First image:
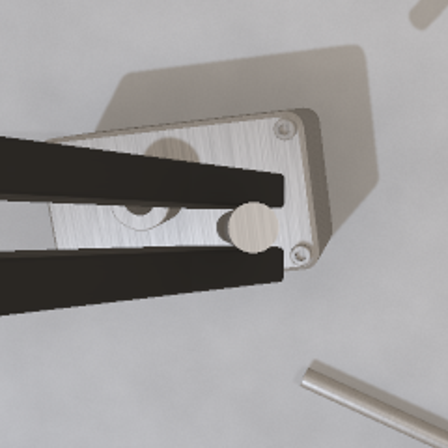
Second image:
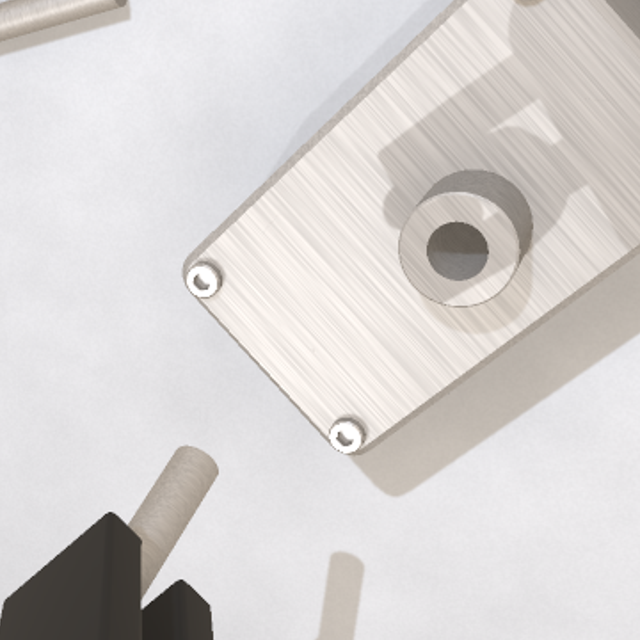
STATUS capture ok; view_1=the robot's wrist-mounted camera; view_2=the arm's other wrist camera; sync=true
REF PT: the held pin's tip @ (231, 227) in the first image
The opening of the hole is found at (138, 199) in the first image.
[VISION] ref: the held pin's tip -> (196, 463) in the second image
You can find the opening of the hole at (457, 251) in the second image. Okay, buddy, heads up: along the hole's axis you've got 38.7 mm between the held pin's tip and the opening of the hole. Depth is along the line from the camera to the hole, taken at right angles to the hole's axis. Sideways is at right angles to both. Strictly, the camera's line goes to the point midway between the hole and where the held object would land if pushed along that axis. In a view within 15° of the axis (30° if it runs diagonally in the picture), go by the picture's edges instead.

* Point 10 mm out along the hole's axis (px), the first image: (125, 204)
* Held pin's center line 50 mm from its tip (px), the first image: (246, 227)
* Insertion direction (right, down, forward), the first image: [0.11, -0.16, 0.98]
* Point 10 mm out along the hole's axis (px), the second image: (444, 271)
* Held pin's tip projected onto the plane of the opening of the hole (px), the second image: (275, 366)
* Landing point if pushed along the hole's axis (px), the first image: (266, 201)

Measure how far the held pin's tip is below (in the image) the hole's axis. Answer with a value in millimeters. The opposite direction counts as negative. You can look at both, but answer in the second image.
25.9

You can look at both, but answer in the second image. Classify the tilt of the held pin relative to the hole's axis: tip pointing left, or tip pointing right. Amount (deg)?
Right, 6 deg

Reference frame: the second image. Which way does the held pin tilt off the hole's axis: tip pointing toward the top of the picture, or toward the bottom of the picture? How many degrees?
Up, 20 deg

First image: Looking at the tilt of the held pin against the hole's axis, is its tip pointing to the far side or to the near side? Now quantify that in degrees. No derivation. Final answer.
Far side, 21 deg

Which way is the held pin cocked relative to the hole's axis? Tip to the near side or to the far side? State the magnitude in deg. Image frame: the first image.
Far side, 21 deg
